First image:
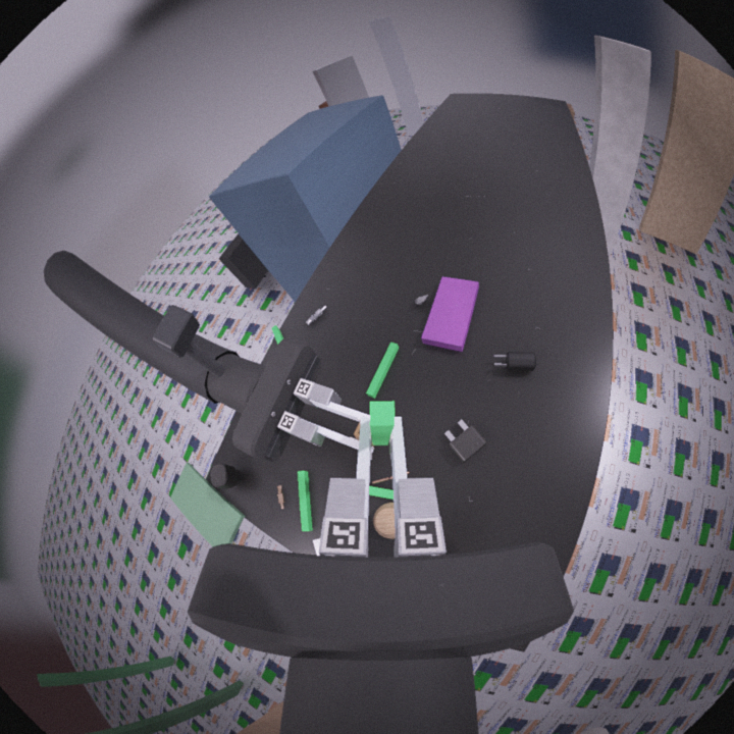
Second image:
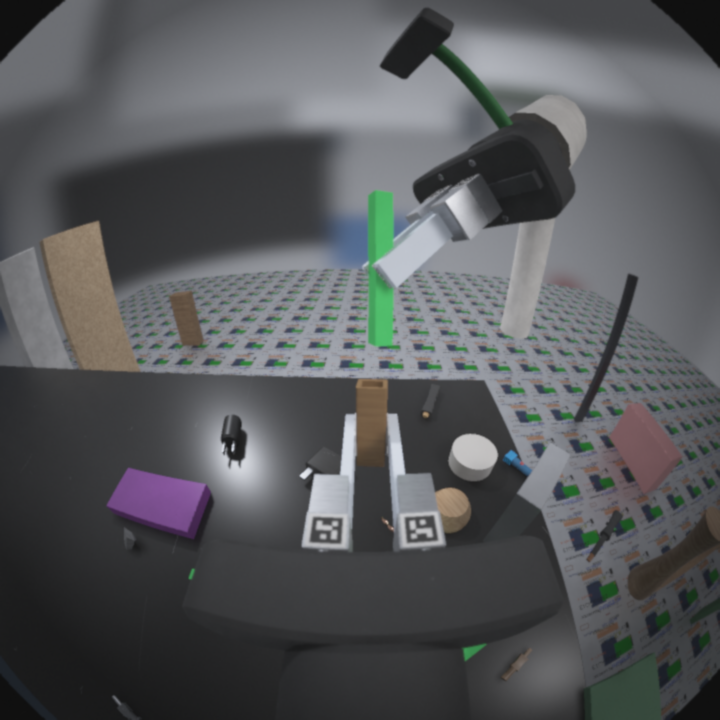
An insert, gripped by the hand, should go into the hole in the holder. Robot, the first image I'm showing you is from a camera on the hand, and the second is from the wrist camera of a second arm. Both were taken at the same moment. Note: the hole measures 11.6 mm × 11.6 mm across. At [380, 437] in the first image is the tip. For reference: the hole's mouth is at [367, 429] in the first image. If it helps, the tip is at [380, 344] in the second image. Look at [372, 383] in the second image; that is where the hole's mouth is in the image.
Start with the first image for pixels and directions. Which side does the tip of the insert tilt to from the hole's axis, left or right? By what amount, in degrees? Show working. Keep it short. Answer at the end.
Tip at [380, 437]
50 mm back along its center line: [381, 426]
If it were straight, that would be at [382, 427]
The difference has a component of 1.3 px left
At about 1.81 px/mm, that's 1.3 / 1.81 = 0.7 mm
Its rear end leans asin(0.7 / 50) = 1° that way, so its tip points right
Final answer: right, 1°
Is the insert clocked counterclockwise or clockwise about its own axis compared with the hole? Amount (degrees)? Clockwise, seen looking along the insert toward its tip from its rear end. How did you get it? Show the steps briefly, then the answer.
Across its tip, its midline runs from [372, 437] to [387, 437]
Matched to the hole, that would run from [373, 434] to [386, 440]
So it's rolled about 26° counterclockwise
Final answer: counterclockwise, 26°
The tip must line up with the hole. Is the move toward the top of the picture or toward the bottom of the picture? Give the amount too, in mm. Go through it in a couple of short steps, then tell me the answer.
Tip at [380, 437], hole at [367, 429]
Gap along the axis ≈ 19.9 mm
Pushed straight in, it lands at [379, 440]
Its miss has a component of 10.9 px toward the bottom of the picture
Scale that way ≈ 1.26 px/mm
Offset = 10.9 / 1.26 = 8.7 mm
Final answer: up, 8.7 mm
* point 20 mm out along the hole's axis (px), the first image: [367, 425]
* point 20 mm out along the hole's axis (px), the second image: [372, 347]
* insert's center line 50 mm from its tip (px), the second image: [380, 256]
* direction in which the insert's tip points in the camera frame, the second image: [0.00, 0.96, 0.27]
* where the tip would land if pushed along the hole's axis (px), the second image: [379, 377]
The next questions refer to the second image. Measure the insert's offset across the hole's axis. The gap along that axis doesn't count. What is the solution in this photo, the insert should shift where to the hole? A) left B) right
A
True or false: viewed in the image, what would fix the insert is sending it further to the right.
False
